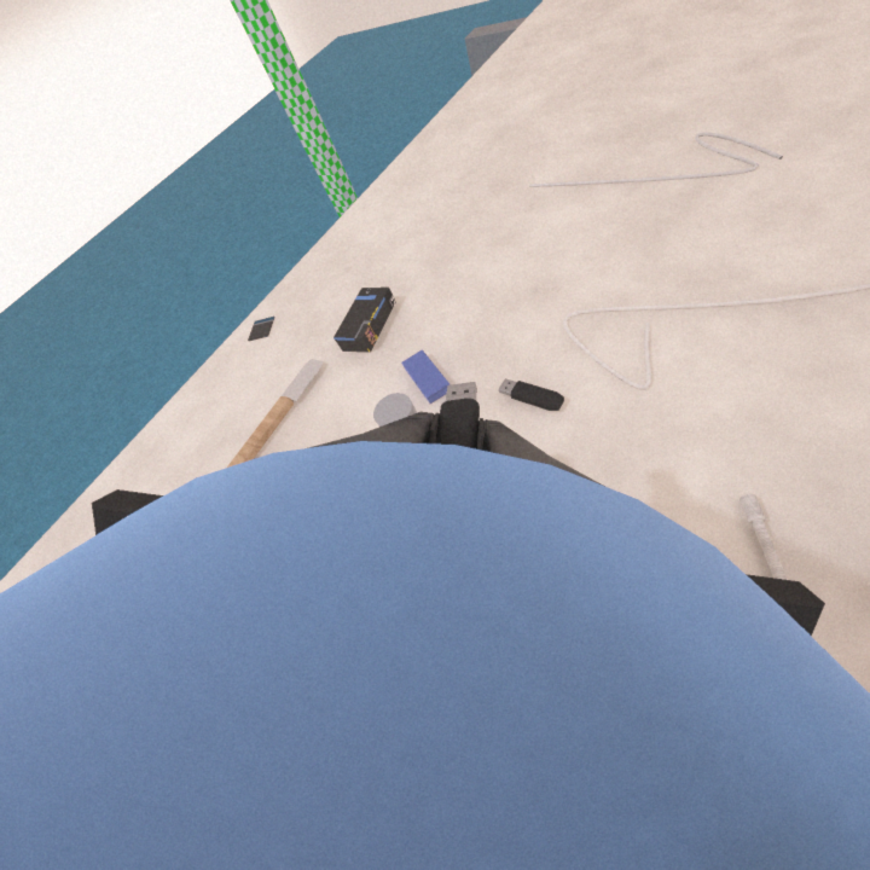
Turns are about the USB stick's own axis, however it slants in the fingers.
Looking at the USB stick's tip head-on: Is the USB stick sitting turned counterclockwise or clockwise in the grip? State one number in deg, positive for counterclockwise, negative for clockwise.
-19
